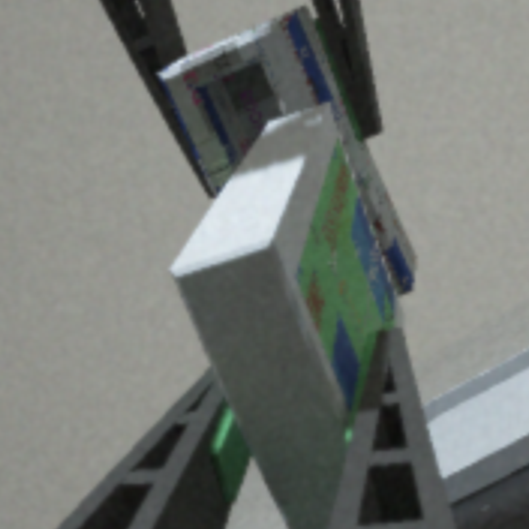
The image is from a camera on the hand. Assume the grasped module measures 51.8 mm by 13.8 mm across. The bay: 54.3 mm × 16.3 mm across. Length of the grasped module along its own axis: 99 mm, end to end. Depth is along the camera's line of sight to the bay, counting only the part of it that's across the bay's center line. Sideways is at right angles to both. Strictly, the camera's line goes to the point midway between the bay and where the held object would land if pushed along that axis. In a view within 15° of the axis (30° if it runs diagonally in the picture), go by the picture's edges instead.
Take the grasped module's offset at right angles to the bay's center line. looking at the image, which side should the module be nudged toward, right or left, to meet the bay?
left
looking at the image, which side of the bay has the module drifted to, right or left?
right
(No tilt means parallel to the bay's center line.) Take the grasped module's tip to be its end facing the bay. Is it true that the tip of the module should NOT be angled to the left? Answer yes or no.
yes
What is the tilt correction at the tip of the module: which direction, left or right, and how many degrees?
Right, 2.0°
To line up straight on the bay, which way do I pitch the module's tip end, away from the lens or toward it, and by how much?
Toward the lens, 4.1°
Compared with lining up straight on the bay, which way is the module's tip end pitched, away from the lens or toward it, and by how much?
Away from the lens, 4.1°
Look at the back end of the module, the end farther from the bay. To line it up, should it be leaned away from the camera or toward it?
Away
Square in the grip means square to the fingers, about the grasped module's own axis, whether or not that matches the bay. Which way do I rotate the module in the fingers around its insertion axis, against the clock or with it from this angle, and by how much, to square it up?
With the clock, 10.1°
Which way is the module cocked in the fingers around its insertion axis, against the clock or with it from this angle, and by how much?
Against the clock, 10.1°
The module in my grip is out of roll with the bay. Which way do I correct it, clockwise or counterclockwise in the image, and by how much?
Counterclockwise, by 4.5°.
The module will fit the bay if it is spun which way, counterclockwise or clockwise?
counterclockwise
